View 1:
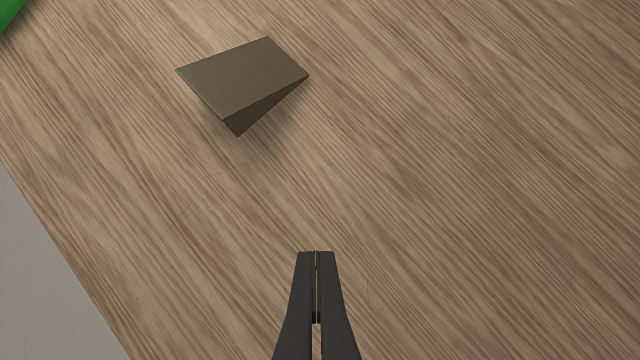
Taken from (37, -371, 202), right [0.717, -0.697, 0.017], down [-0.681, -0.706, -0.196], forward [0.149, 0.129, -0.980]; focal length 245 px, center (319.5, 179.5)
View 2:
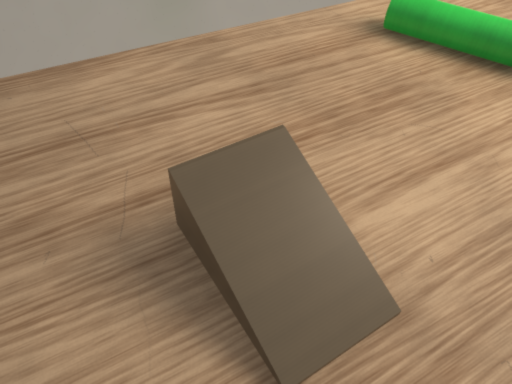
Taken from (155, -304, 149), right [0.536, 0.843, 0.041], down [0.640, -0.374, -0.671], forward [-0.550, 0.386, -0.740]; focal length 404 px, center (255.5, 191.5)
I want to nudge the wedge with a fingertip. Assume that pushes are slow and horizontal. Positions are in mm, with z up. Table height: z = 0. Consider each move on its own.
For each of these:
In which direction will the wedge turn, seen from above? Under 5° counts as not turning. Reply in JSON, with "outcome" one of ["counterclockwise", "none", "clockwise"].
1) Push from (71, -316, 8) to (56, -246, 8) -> {"outcome": "clockwise"}
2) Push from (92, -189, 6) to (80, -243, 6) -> {"outcome": "clockwise"}
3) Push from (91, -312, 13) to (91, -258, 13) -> {"outcome": "counterclockwise"}
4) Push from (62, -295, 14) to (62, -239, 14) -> {"outcome": "clockwise"}
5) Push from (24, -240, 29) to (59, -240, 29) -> {"outcome": "none"}
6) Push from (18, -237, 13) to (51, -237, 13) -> {"outcome": "none"}
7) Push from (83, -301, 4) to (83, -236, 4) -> {"outcome": "counterclockwise"}
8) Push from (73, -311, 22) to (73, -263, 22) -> {"outcome": "none"}
